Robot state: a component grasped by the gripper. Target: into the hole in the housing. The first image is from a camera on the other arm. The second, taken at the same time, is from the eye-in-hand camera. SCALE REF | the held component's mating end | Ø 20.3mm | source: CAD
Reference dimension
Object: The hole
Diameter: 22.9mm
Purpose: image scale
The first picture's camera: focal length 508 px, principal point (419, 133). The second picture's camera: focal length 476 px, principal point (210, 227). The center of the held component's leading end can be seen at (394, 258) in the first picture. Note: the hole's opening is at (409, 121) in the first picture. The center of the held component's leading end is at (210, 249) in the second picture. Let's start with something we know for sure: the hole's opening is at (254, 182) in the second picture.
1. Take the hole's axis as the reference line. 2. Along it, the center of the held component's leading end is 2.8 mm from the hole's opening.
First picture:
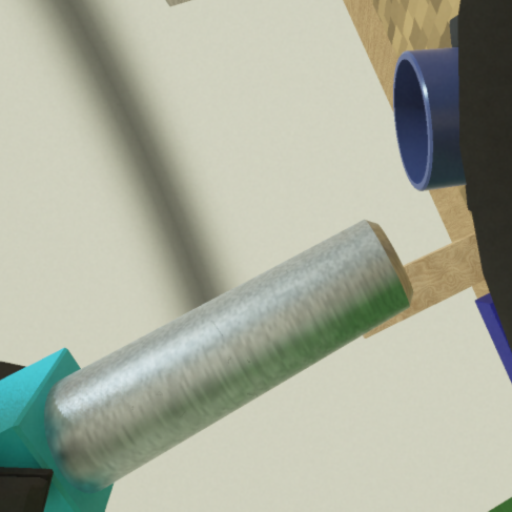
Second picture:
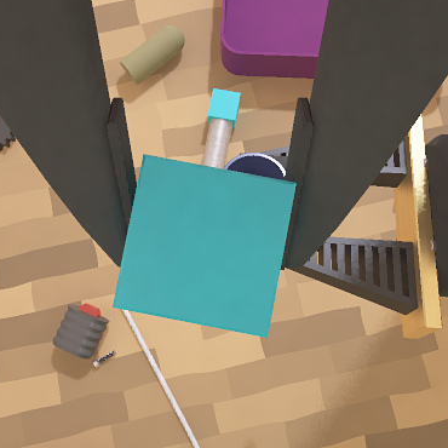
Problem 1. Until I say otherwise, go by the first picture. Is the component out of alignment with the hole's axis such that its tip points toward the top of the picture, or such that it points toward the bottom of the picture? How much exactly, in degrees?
19.1° up
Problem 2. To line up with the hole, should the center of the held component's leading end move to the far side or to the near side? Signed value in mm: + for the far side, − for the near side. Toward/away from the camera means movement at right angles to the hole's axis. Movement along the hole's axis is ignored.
-18.0
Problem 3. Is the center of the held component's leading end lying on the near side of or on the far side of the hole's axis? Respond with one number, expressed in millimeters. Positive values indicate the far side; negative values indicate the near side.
18.0
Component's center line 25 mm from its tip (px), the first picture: (283, 320)
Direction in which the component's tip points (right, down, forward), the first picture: [0.87, -0.43, 0.25]
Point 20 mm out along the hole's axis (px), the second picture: (259, 153)
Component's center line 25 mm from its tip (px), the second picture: (209, 248)
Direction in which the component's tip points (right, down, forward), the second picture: [0.01, 0.05, 1.00]
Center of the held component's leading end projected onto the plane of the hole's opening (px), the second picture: (210, 252)
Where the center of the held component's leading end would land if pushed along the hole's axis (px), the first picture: (407, 255)
